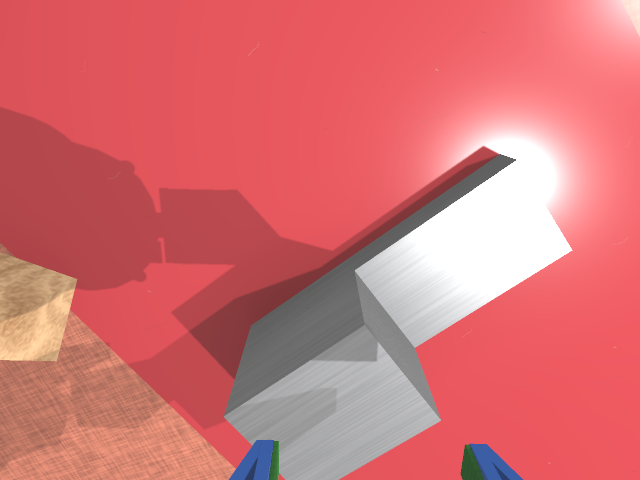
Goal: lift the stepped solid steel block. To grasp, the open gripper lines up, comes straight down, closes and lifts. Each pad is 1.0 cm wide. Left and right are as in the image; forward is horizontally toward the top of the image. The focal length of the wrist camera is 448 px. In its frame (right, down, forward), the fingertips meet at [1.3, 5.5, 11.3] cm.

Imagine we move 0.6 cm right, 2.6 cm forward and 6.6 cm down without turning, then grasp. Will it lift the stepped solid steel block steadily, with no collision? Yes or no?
No
